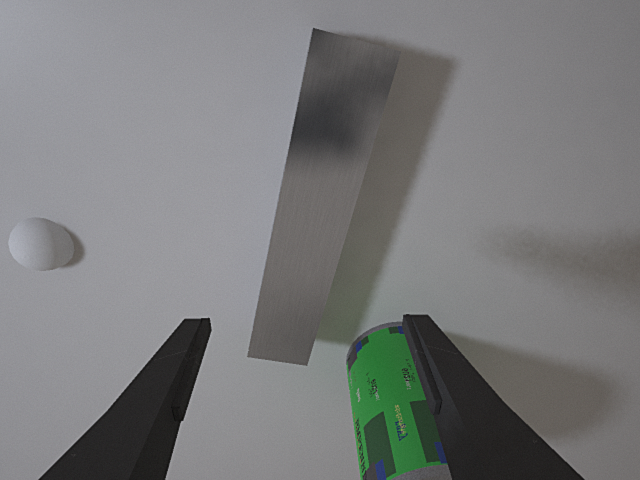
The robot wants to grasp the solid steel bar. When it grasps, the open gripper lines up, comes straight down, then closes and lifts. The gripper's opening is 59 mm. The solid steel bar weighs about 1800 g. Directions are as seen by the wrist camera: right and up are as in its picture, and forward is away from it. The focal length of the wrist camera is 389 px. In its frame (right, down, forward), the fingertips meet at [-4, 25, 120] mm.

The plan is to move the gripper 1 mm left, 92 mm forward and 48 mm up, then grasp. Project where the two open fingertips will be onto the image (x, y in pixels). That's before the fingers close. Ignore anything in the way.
[257, 199] and [365, 198]

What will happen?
It swings in the fingers, since they grip too far from its center of mass.
